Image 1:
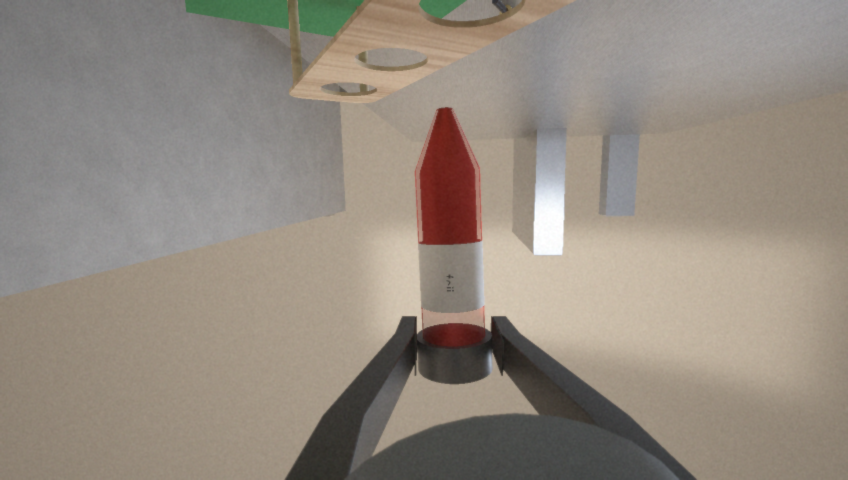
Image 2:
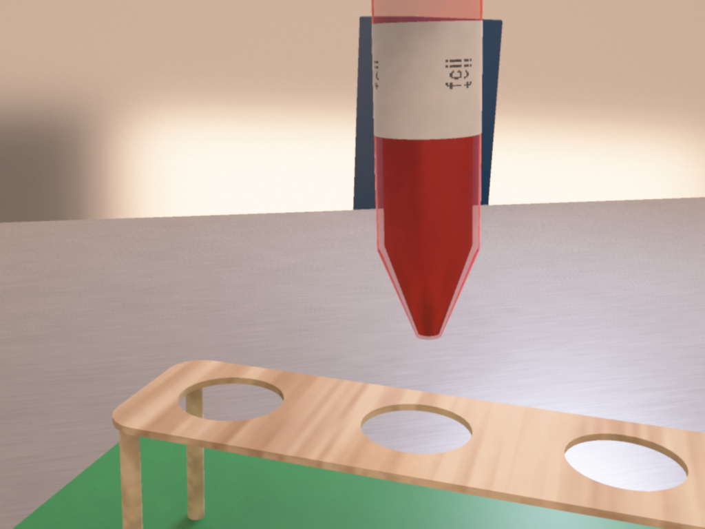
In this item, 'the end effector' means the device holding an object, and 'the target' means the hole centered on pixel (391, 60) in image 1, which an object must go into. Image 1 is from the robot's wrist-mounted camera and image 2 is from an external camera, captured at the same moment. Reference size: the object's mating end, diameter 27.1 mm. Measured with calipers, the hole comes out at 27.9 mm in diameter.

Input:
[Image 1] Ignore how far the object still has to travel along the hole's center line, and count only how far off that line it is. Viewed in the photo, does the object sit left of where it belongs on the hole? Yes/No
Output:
No
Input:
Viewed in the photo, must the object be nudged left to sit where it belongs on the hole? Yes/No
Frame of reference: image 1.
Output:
Yes
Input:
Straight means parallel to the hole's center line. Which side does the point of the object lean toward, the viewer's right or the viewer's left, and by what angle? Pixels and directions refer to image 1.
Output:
The viewer's left, 1.5°
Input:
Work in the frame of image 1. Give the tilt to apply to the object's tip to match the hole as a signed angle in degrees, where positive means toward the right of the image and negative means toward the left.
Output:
+1.5°
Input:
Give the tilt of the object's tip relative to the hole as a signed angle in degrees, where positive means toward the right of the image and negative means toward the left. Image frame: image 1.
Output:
-1.5°
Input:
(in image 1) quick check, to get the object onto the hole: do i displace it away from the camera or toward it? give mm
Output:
toward the camera, 8.7 mm
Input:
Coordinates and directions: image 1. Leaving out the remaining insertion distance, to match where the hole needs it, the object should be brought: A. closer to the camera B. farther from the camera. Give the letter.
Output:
A
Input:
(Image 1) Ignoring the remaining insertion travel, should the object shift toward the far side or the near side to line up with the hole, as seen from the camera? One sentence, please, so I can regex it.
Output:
It should shift toward the near side.
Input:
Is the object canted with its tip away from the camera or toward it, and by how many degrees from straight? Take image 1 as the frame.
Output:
Tip away from the camera, 3.3°
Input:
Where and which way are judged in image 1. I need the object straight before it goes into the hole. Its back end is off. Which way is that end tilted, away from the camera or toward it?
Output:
Toward the camera.
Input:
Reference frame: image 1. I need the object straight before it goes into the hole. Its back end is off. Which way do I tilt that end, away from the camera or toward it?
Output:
Away from the camera.
